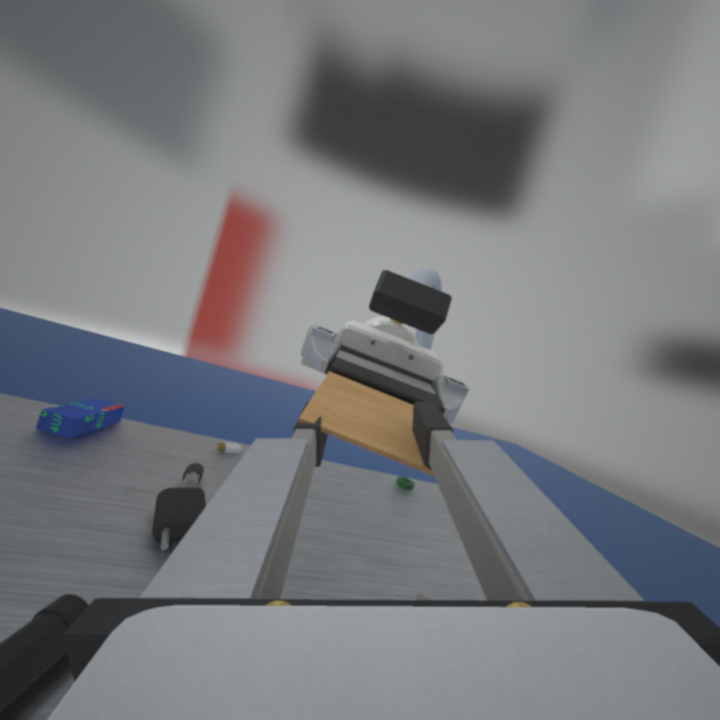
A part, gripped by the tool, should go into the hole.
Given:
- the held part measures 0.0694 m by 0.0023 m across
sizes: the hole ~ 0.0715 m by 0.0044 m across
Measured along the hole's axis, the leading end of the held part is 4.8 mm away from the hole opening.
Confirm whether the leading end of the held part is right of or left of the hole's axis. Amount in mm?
2.9 mm left
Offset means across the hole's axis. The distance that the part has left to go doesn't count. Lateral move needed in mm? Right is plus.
2.9 mm
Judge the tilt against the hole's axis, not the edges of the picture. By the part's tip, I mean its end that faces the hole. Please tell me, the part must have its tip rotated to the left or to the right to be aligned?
To the left.
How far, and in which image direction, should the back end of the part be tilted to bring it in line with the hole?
3° to the right
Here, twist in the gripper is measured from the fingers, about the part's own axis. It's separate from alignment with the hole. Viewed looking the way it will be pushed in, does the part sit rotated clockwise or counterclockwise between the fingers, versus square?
clockwise
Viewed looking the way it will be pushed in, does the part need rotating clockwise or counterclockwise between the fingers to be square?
counterclockwise
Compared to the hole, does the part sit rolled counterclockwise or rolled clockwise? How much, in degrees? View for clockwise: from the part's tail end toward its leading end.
1 degree clockwise
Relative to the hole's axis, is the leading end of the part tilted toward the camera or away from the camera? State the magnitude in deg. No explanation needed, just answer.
1 degree toward
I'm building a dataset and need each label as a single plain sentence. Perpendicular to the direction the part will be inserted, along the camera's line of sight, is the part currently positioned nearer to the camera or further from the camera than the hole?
It is positioned nearer to the camera.
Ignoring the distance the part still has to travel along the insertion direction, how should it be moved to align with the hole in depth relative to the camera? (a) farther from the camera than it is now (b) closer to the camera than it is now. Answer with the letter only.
a
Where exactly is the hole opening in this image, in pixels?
x=386, y=394
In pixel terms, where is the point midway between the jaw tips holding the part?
x=370, y=418
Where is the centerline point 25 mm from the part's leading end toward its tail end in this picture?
x=381, y=412
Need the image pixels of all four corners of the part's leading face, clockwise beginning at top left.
x=330, y=371, x=434, y=413, x=432, y=416, x=328, y=375
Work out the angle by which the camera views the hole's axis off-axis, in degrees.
20
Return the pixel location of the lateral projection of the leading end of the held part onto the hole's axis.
x=386, y=397
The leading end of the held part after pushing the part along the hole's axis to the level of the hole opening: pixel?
x=381, y=391
